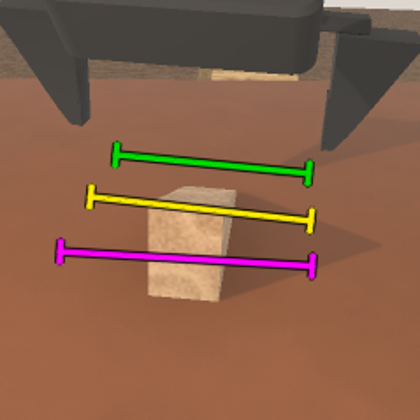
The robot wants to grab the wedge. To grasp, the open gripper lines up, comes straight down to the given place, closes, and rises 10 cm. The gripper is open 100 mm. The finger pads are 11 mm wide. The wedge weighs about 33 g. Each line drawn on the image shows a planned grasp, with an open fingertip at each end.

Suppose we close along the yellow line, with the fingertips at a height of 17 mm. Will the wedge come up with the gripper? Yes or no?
Yes
